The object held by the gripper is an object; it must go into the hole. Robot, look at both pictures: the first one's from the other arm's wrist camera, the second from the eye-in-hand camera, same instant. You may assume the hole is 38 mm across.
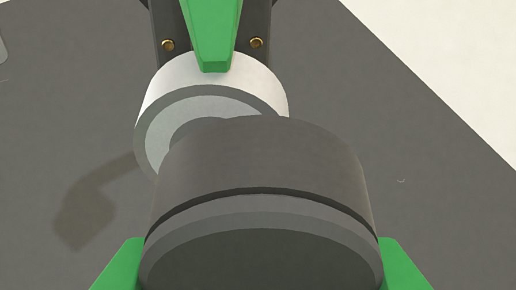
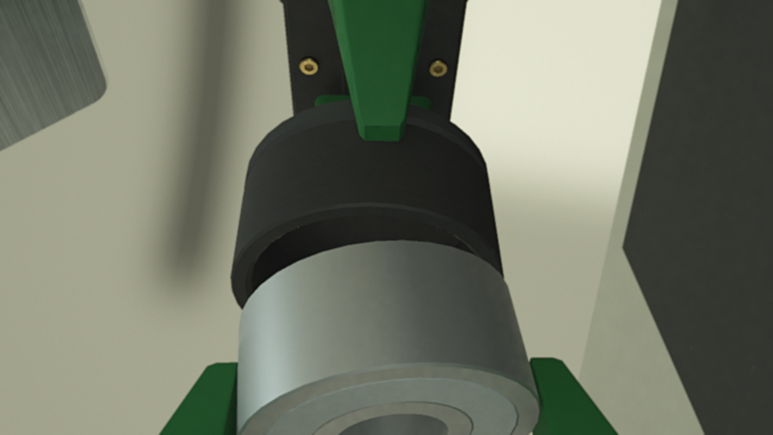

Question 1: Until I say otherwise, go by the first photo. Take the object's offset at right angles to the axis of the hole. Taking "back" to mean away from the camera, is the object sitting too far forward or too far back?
too far back
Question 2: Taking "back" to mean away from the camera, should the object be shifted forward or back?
forward
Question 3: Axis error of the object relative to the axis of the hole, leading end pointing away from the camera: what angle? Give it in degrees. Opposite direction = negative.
-6
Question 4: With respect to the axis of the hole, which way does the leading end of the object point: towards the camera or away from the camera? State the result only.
towards
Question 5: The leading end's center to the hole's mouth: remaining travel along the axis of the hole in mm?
12.6 mm
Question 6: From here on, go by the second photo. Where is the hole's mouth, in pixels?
[368, 292]
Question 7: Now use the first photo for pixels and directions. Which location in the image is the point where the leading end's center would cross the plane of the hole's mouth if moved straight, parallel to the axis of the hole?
[208, 193]
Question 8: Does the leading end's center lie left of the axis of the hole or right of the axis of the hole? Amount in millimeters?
left, 11.2 mm
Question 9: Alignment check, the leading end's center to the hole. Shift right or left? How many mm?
right, 11.2 mm
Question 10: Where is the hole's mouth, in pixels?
[260, 189]
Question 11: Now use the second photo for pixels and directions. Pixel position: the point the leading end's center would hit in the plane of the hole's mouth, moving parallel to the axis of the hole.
[376, 251]
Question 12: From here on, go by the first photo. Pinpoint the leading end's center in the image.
[212, 151]
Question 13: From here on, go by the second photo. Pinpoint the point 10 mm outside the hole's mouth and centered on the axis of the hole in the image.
[368, 347]
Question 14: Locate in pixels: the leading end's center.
[377, 324]
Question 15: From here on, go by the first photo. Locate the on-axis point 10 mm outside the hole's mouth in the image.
[260, 156]
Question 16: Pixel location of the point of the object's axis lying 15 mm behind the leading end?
[216, 114]
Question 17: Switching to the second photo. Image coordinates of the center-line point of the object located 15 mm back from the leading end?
[390, 427]
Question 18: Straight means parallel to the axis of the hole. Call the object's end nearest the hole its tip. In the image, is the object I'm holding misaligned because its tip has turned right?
No
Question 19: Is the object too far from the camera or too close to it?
Too close to the camera, by 11.3 mm.
